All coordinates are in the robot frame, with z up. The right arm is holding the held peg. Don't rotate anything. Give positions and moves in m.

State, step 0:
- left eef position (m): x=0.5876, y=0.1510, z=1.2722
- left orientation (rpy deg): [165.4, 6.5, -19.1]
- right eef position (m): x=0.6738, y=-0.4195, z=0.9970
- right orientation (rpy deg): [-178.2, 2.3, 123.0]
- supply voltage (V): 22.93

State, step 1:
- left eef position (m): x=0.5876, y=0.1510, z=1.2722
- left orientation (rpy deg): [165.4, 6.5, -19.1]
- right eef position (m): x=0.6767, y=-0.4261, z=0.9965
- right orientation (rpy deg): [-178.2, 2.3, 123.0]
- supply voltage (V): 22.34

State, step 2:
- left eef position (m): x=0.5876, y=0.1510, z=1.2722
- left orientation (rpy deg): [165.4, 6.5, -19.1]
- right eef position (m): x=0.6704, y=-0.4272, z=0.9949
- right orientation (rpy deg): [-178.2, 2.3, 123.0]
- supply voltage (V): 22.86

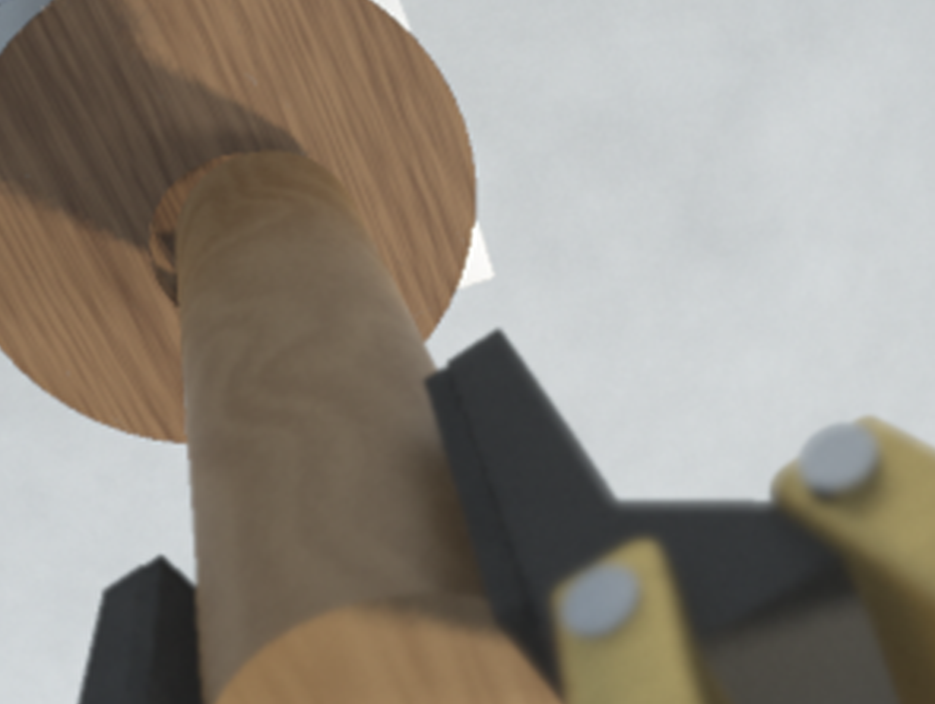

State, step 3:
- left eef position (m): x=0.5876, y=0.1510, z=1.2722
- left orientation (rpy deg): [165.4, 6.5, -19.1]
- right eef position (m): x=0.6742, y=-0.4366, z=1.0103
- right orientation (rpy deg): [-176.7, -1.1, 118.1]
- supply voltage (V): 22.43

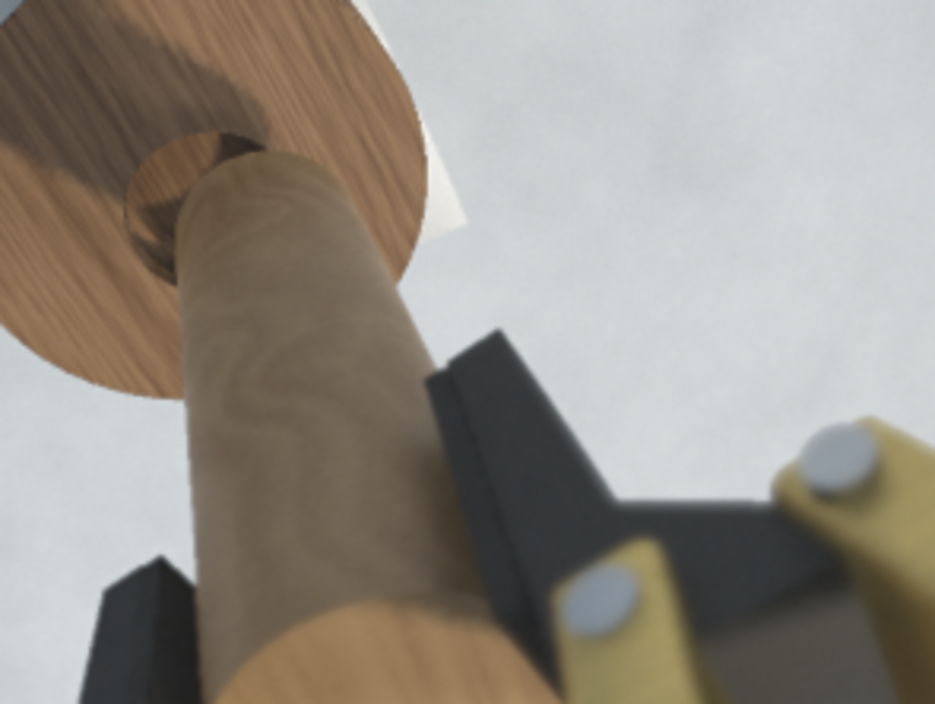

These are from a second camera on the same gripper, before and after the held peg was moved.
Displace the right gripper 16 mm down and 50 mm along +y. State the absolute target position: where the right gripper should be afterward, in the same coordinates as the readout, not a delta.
x=0.6742, y=-0.3866, z=0.9943
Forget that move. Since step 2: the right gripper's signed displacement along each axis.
x=0.0038, y=-0.0094, z=0.0154
